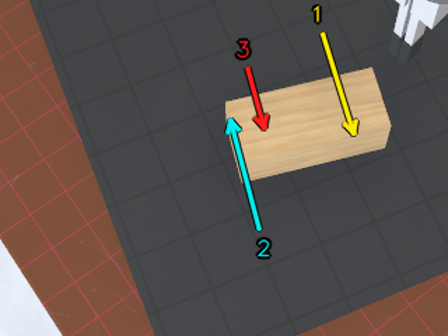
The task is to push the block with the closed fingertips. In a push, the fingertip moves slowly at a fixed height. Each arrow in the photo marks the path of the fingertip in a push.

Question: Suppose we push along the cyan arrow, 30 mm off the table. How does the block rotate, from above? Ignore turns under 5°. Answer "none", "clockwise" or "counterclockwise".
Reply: clockwise

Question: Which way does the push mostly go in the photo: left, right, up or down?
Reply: up
